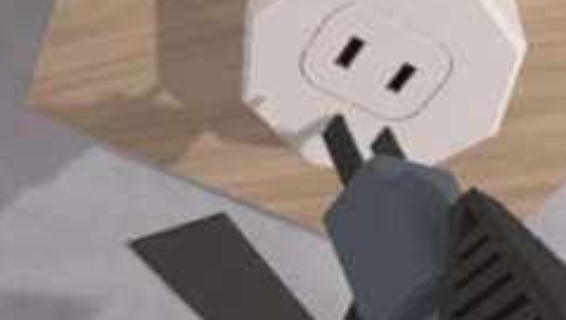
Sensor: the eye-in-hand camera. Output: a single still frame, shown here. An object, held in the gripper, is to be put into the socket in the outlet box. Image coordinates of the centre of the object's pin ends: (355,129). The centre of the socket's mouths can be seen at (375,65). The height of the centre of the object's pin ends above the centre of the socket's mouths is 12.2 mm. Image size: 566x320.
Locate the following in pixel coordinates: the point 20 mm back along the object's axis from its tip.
(389,200)
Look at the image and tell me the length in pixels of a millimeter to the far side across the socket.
3.8
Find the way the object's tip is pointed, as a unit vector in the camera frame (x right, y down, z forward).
[-0.37, -0.75, 0.55]
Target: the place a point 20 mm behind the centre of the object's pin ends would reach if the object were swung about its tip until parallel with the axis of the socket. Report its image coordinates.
(351,199)
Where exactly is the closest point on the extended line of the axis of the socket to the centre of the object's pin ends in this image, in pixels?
(374,100)
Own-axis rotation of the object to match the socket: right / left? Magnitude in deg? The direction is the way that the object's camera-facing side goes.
left, 4°
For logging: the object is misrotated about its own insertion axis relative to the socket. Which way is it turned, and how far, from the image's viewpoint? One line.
clockwise 4 degrees
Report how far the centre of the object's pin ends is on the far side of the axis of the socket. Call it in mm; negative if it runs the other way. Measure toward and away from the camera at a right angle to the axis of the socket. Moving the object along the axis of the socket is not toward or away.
7.7
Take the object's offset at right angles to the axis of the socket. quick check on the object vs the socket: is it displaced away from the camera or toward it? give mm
away from the camera, 7.7 mm
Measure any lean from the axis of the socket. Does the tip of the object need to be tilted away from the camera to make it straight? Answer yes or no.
yes
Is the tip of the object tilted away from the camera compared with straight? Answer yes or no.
no
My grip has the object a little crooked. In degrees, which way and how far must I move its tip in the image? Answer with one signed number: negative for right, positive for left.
-22°
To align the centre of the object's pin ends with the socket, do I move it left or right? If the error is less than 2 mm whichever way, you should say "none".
right
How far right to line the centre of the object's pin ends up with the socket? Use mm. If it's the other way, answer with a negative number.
3.5
